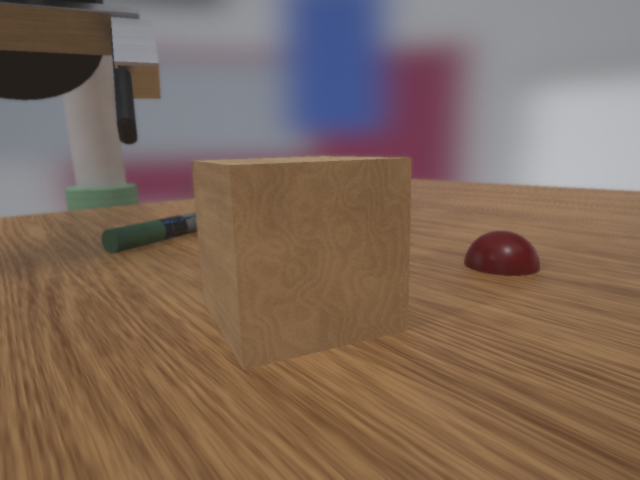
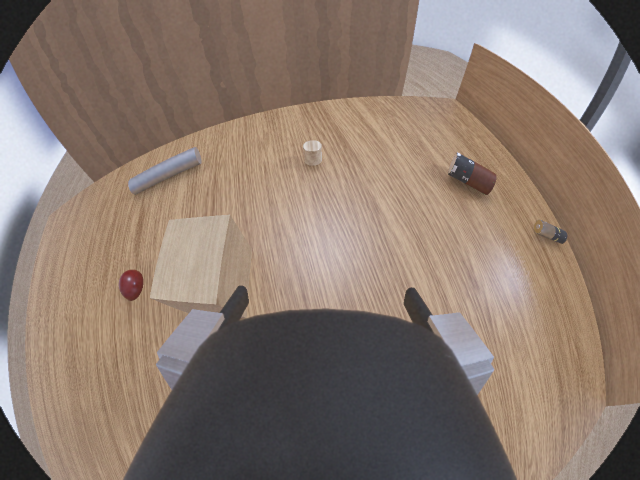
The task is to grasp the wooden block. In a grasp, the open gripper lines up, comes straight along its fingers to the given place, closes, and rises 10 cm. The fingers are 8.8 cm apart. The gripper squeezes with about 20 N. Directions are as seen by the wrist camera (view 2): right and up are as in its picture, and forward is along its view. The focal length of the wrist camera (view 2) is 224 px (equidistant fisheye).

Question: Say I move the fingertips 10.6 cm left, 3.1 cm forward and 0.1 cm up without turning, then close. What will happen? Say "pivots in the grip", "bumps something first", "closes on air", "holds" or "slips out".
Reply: holds
